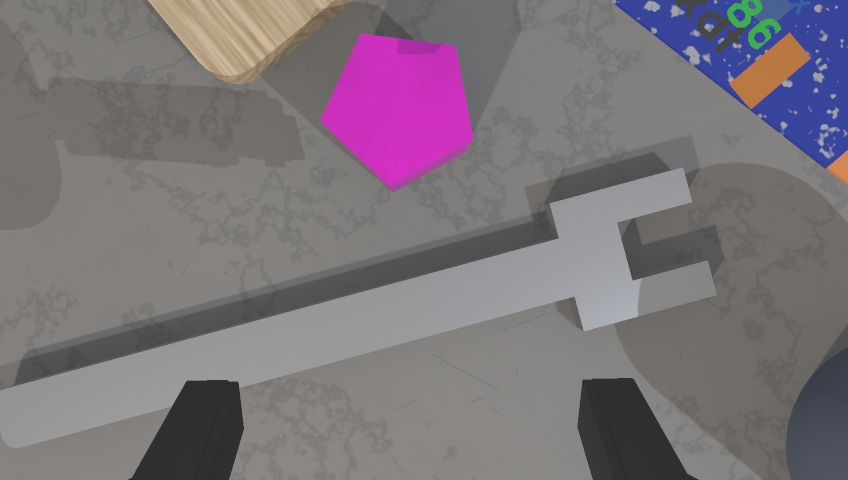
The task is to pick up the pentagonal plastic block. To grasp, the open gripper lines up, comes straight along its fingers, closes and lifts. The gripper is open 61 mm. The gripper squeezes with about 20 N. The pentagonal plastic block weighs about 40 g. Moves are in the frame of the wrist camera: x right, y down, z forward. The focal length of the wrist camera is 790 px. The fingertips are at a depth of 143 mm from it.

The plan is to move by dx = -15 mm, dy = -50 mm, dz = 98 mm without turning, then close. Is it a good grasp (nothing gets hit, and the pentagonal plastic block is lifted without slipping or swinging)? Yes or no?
No

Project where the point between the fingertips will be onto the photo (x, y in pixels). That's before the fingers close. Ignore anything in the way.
[367, 173]
